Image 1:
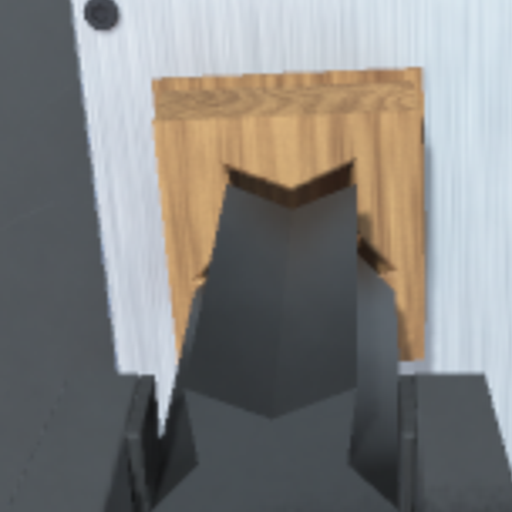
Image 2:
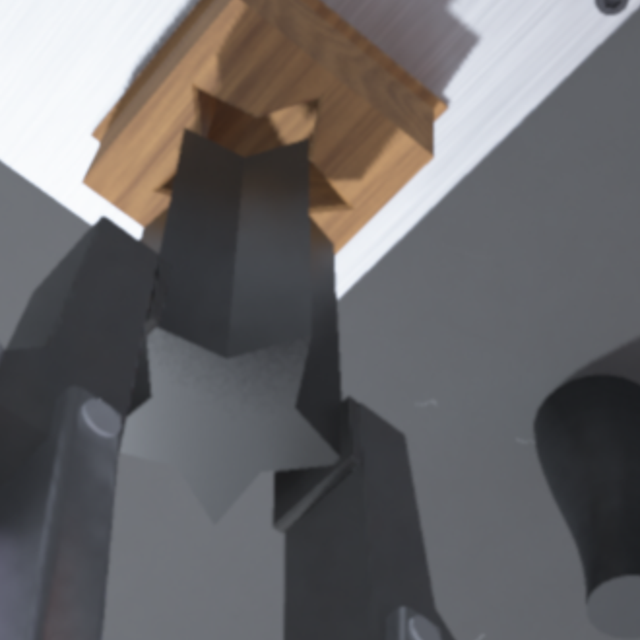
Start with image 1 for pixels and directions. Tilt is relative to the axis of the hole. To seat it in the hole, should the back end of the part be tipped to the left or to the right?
right
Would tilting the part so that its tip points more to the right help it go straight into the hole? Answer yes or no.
no
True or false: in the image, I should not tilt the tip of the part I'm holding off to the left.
False
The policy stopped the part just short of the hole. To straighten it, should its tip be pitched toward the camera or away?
Its tip should be pitched away from the camera.
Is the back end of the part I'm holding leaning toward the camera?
No.
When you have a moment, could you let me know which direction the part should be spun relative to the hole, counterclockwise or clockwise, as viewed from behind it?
Counterclockwise
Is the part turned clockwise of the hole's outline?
Yes.
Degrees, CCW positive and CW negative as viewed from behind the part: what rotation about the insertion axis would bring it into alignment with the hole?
2°
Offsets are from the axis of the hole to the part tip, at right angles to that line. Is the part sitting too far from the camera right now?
No
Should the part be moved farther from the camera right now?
Yes
